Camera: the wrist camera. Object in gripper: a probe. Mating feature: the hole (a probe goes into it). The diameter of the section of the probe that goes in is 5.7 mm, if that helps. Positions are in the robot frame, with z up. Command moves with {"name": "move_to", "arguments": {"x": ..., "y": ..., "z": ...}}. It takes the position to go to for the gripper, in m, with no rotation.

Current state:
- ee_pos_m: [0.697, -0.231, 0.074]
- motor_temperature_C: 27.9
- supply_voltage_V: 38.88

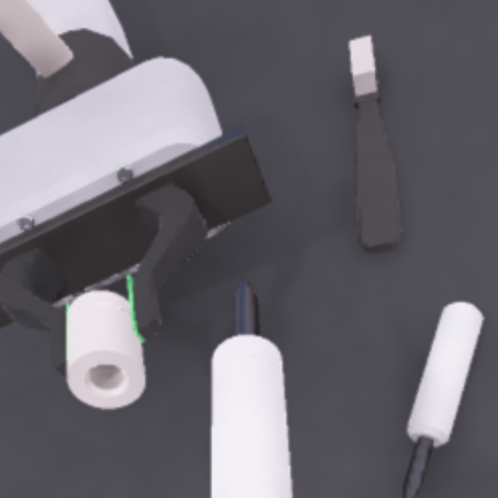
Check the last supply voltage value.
38.88 V
